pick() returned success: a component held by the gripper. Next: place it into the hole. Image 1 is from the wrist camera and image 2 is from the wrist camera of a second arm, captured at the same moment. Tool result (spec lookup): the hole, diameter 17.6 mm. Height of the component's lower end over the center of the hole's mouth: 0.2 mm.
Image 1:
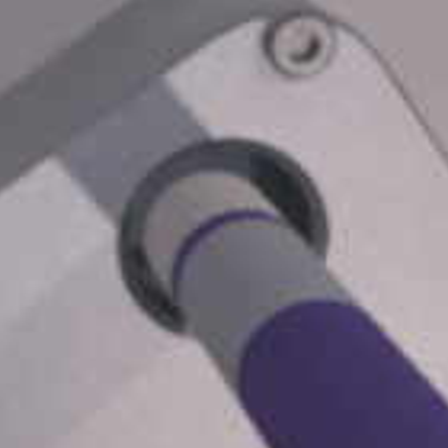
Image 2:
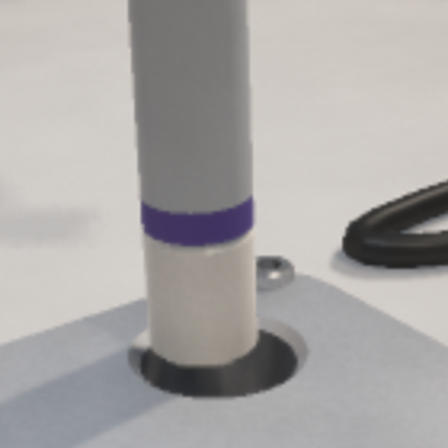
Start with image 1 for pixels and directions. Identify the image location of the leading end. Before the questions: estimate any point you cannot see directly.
[206, 231]
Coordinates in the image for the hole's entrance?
[222, 241]
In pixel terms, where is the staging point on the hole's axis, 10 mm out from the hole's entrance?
[244, 269]
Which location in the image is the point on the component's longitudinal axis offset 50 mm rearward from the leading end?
[338, 404]
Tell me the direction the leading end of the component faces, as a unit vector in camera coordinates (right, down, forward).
[0.03, -0.32, 0.95]
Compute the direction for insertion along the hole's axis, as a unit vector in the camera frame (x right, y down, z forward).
[0.03, -0.32, 0.95]
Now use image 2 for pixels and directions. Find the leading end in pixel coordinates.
[203, 345]
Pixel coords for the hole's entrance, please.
[217, 351]
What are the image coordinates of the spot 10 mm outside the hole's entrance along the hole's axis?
[214, 269]
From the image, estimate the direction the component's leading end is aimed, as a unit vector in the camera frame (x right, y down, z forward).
[0.06, 0.93, 0.35]
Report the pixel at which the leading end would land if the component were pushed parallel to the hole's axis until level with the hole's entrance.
[203, 347]
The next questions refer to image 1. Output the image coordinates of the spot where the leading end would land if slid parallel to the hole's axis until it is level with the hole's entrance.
[206, 231]
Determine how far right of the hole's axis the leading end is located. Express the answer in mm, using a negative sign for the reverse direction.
-1.6
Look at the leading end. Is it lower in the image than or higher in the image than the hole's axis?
Higher
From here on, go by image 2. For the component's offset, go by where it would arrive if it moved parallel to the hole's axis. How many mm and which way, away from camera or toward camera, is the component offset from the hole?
1.1 mm away from the camera.
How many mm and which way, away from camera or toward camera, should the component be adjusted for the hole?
1.1 mm toward the camera.
